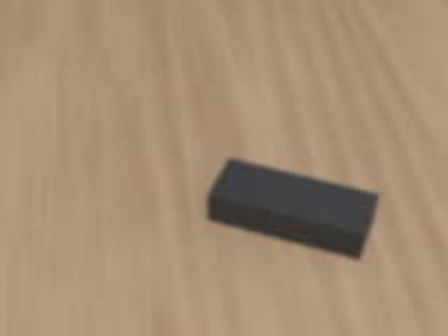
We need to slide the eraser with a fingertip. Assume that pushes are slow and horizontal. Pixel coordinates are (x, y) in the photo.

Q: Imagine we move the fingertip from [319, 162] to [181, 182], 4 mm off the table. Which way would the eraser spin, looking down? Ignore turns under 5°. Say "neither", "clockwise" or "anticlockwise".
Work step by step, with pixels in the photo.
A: In the photo, it goes mostly left.
The center of mass is at [292, 207]. Projected to the push's height, it's at [291, 211].
The push's line passes above the center of mass.
Pushing left, above the center of mass, turns it counterclockwise.
Answer: anticlockwise
